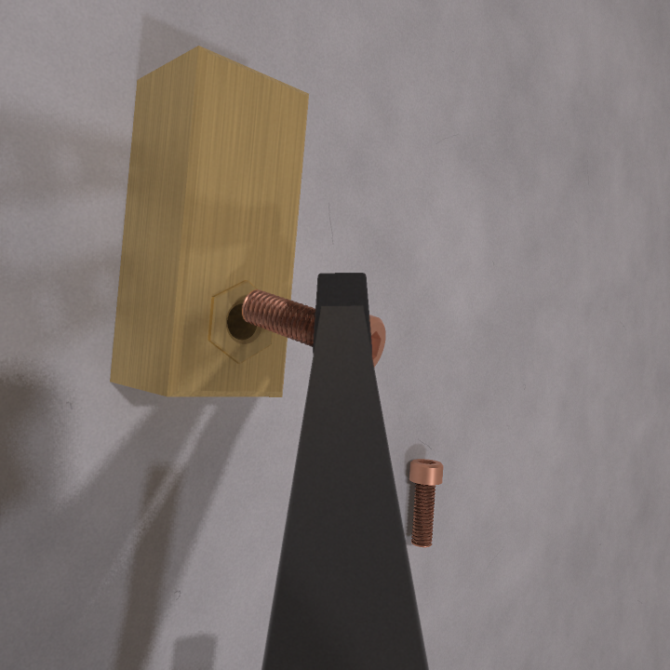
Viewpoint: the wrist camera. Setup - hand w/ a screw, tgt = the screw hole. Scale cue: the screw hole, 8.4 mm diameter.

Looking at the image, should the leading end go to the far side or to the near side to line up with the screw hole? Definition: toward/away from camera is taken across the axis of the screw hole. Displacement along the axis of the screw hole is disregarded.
far side
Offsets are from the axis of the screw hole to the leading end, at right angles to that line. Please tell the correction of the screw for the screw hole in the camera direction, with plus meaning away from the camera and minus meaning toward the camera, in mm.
+1.5 mm
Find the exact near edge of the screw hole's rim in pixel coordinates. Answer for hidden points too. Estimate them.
(229, 321)
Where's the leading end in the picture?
(253, 305)
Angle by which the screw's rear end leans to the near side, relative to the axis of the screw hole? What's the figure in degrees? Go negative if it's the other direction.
-16
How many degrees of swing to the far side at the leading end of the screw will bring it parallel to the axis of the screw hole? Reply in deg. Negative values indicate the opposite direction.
16
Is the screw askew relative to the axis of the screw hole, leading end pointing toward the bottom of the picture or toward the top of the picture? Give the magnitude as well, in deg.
up, 14 deg
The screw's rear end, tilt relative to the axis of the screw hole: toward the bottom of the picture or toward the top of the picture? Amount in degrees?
down, 14 deg
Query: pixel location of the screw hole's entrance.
(245, 321)
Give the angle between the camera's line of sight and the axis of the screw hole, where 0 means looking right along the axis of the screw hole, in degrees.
34 deg
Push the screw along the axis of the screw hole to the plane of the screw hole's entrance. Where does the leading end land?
(240, 305)
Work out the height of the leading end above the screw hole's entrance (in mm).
5.1 mm
